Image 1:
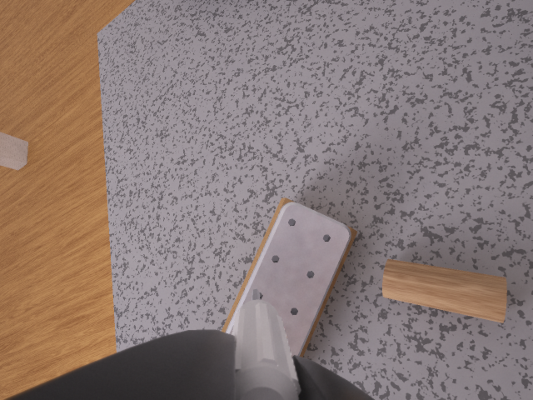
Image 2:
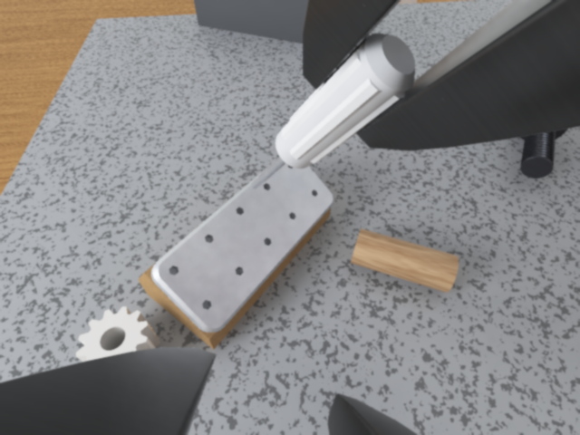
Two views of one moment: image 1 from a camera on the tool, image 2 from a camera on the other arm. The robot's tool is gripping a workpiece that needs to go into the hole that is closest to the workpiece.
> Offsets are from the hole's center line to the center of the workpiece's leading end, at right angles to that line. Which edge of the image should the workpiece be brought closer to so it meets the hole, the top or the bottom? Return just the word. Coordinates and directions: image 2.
bottom
